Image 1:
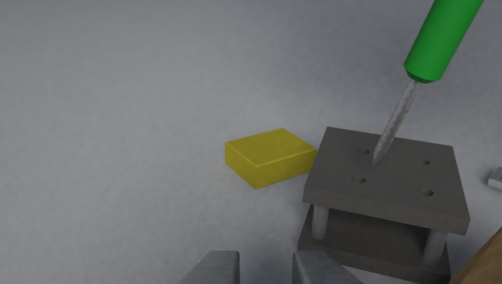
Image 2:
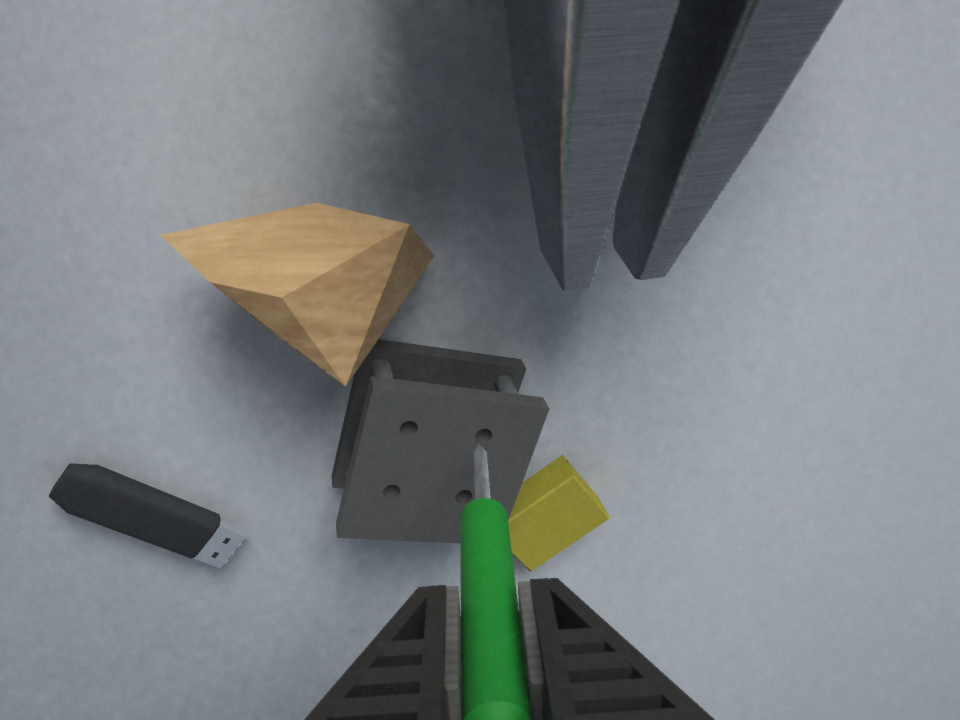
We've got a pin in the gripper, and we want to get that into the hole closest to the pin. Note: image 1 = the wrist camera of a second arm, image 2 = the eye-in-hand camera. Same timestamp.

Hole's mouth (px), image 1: (358, 179)
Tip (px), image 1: (373, 164)
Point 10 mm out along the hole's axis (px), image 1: (363, 151)
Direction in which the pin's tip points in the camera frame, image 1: [-0.23, 0.79, 0.57]
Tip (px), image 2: (479, 444)
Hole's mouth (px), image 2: (483, 435)
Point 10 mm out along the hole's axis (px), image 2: (493, 459)
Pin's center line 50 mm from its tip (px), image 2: (487, 575)
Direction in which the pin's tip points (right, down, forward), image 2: [-0.03, -0.37, 0.93]
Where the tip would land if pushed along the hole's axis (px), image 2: (473, 428)
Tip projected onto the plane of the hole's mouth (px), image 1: (369, 184)

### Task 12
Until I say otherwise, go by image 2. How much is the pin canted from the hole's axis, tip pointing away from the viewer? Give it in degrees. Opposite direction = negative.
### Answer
12

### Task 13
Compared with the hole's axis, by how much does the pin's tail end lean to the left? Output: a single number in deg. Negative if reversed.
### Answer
8

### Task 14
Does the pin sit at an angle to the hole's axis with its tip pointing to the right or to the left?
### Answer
Right

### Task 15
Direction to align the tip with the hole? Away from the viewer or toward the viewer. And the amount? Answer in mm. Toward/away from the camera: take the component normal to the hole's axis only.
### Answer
Away, 3.4 mm

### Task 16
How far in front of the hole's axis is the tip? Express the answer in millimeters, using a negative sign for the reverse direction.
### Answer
3.4

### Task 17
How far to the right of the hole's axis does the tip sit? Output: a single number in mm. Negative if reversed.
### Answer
-1.9

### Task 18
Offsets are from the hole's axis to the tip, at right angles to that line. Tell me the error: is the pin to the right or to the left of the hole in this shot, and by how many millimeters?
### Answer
To the left, 1.9 millimeters

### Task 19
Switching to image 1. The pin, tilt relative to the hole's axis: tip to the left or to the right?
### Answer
Left

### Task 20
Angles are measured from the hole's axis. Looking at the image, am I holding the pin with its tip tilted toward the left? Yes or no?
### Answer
Yes
